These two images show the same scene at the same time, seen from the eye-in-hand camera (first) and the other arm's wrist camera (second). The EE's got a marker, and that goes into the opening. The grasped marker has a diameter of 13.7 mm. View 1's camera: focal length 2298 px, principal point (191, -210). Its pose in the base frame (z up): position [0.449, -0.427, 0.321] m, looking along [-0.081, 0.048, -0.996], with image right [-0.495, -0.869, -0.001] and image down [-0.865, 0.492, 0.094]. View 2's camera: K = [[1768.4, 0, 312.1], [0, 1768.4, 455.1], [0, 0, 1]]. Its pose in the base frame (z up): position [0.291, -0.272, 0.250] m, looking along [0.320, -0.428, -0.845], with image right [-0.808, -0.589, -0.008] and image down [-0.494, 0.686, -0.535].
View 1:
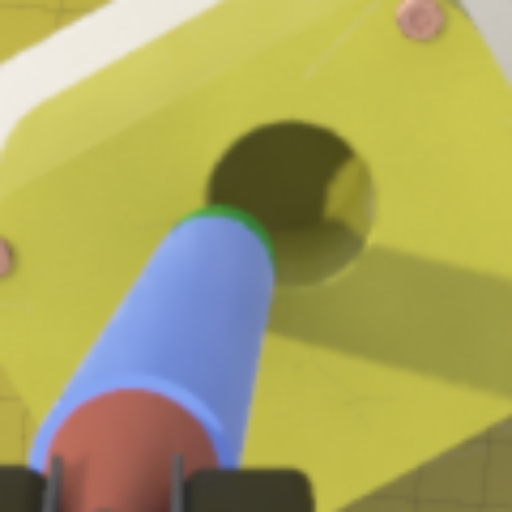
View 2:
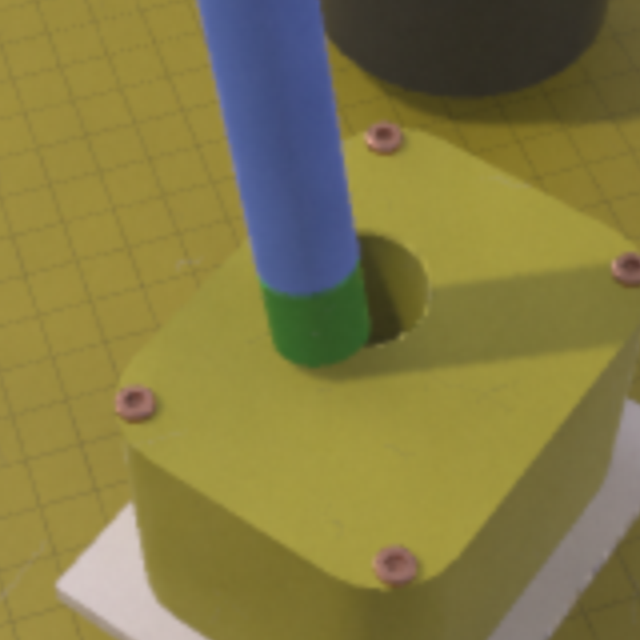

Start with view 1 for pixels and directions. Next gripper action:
Swing the marker's tail end 2.3° right and 10.8° away from the camera, pivoting on its leading end. Shift the marker 9 mm right and 6 mm towards the camera. Then push it straight in.
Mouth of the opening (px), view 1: (291, 206)
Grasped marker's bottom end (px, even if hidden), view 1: (218, 262)
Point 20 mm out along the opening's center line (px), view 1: (298, 255)
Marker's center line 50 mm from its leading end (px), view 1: (194, 321)
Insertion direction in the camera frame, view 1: [0.00, -0.09, 1.00]
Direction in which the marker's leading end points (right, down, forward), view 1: [0.06, 0.09, 0.99]
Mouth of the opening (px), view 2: (358, 286)
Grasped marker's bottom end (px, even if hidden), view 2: (321, 336)
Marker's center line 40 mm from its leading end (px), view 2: (278, 106)
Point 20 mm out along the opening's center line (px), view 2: (360, 193)
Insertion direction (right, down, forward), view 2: [0.01, 0.53, 0.85]
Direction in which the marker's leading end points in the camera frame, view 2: [0.13, 0.65, 0.75]
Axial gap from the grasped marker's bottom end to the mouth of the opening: 1 mm
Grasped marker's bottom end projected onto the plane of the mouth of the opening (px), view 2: (321, 341)
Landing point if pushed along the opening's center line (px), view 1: (218, 259)
